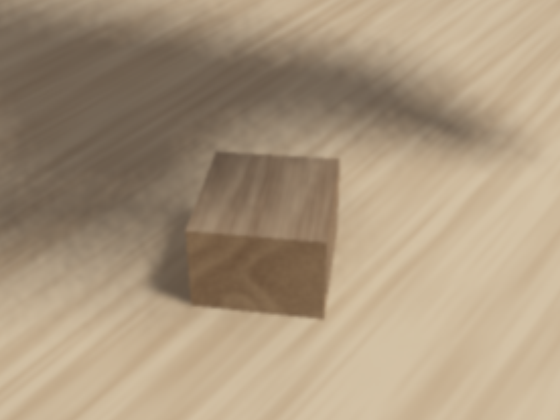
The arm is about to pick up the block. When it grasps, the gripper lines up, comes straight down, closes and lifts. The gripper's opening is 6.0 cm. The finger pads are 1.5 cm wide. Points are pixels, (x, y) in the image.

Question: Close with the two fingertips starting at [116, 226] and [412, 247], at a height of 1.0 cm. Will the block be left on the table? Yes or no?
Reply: No
